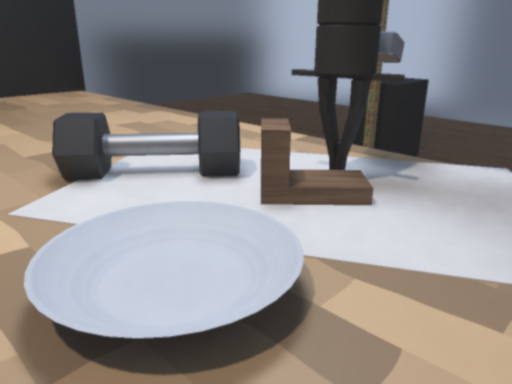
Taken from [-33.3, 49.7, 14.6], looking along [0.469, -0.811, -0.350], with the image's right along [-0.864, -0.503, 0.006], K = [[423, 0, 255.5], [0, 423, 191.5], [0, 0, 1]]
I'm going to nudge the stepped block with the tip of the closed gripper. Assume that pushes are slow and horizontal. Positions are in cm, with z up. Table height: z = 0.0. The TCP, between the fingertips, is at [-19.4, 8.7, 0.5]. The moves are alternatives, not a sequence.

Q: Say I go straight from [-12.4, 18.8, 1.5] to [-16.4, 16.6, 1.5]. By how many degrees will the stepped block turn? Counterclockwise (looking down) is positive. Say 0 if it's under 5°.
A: 19

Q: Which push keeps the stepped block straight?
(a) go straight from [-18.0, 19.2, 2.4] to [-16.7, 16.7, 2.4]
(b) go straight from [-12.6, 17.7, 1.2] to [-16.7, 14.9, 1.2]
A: (b)

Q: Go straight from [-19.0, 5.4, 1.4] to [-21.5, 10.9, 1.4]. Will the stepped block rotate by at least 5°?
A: Yes

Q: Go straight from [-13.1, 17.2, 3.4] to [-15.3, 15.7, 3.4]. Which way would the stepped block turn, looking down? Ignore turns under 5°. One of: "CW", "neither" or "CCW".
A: neither

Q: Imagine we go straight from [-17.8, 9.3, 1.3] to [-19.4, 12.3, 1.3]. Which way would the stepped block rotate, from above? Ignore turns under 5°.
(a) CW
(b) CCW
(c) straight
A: a

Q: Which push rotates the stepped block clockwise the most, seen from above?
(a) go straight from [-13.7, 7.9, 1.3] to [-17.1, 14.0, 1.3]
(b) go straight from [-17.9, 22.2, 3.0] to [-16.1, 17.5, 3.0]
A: (b)

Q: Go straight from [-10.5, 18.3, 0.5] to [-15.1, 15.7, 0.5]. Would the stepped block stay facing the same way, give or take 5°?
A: Yes

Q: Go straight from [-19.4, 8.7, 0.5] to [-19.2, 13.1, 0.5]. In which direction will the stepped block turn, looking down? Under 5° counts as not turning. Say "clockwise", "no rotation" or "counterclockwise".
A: clockwise

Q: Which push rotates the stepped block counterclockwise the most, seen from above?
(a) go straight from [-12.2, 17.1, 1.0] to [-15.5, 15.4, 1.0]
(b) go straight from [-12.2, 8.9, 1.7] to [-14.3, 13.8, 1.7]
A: (b)
